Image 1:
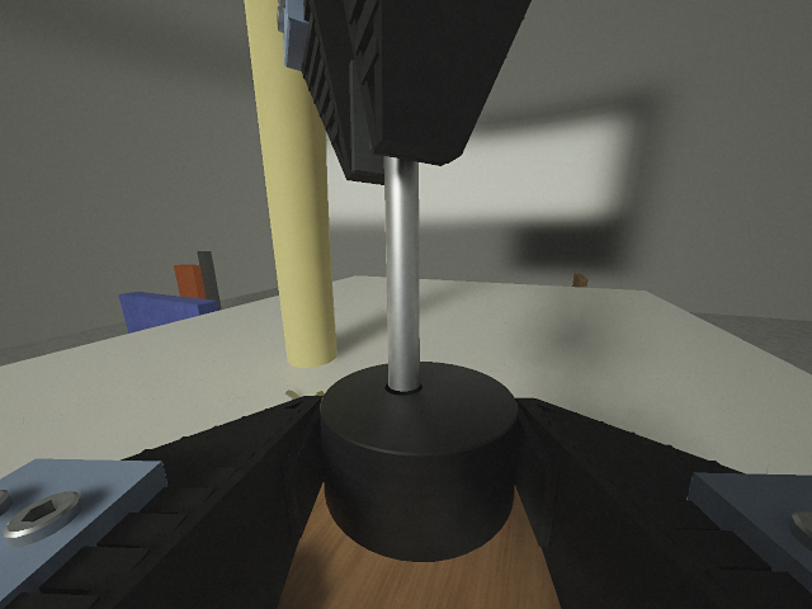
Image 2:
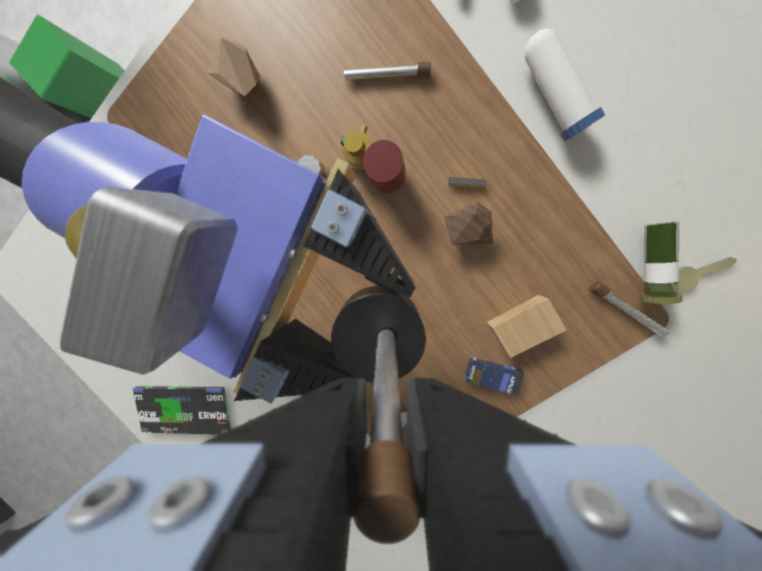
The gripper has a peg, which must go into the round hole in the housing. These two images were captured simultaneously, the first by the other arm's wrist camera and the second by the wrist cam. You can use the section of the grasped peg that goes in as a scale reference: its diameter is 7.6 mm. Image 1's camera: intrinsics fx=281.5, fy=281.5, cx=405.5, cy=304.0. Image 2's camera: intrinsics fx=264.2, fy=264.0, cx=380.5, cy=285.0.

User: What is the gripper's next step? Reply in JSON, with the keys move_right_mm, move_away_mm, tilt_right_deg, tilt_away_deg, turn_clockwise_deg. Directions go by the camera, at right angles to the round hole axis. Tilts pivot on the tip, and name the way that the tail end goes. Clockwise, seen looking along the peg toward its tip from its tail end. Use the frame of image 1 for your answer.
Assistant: {"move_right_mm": -0.1, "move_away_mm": 0.4, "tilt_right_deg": 0, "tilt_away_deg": 0, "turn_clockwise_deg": 0}
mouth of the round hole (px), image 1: (403, 386)
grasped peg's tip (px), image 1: (404, 384)
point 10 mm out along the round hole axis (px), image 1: (403, 347)
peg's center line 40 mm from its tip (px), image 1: (402, 213)
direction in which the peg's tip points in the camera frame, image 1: [0.01, 0.99, 0.13]
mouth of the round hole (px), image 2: (387, 337)
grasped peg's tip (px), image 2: (386, 337)
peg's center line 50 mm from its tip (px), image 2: (386, 410)
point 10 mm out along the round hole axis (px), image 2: (387, 346)
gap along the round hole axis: 0.8 mm
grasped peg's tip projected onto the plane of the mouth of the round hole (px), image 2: (386, 336)
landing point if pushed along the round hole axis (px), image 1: (404, 387)
